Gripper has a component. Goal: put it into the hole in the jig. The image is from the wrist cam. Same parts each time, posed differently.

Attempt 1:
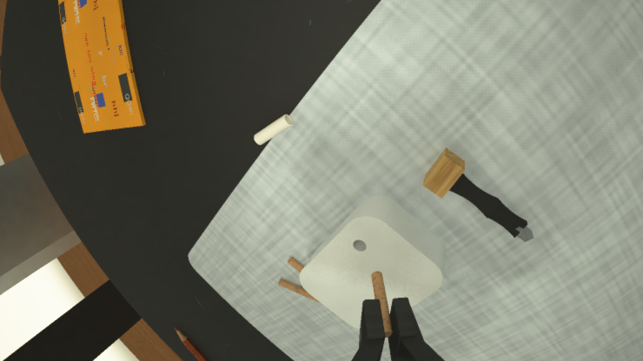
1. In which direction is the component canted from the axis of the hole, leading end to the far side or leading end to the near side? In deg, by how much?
far side, 6 deg
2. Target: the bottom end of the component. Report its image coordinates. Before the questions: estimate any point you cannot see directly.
(376, 274)

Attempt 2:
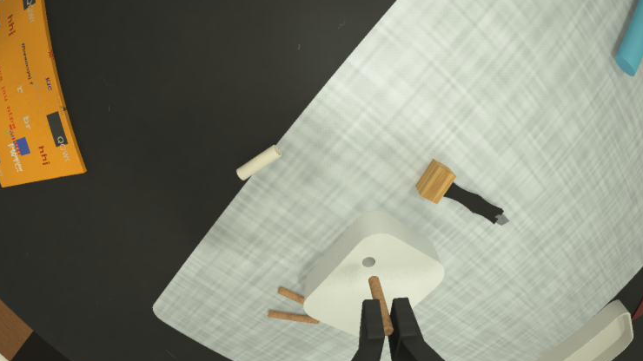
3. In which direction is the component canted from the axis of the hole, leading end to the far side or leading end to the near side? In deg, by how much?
far side, 6 deg
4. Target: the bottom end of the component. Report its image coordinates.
(373, 279)

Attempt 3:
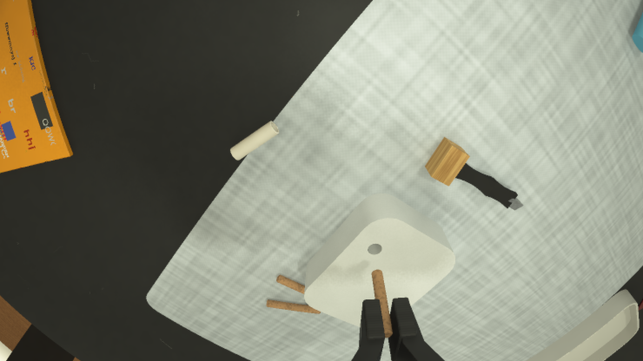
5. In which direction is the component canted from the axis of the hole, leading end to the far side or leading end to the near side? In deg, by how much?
0 deg
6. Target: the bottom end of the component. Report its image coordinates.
(376, 272)

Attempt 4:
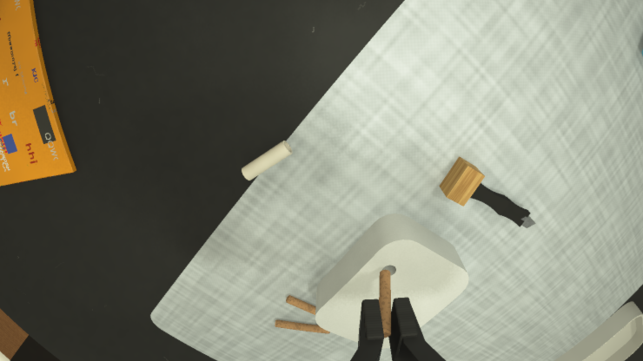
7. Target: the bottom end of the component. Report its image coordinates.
(384, 272)
